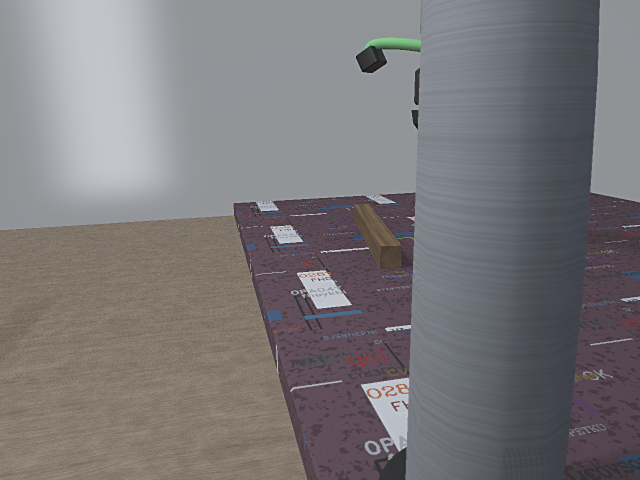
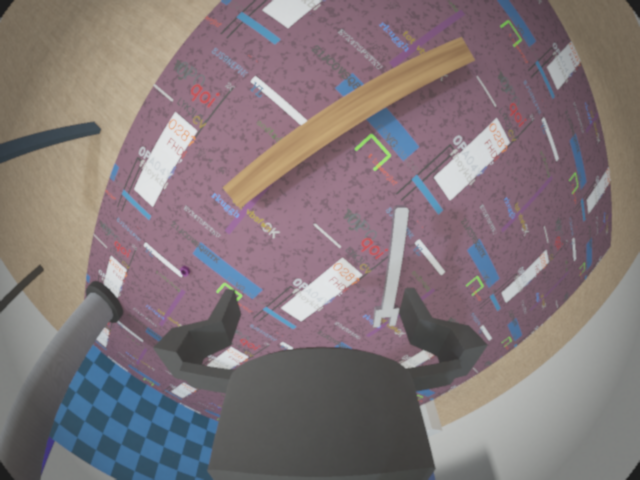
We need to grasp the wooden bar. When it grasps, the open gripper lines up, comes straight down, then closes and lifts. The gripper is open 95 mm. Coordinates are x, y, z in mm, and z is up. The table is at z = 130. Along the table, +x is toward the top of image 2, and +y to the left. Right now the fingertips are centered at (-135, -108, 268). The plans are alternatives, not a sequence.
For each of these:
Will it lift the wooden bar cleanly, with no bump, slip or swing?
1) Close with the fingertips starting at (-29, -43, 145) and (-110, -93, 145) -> Yes.
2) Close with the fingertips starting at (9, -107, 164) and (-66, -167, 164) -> No.
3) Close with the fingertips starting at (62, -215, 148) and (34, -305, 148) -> No.
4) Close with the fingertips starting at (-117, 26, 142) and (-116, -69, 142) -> No.
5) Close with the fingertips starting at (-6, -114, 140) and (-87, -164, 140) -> Yes.
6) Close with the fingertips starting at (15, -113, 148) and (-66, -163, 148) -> Yes.
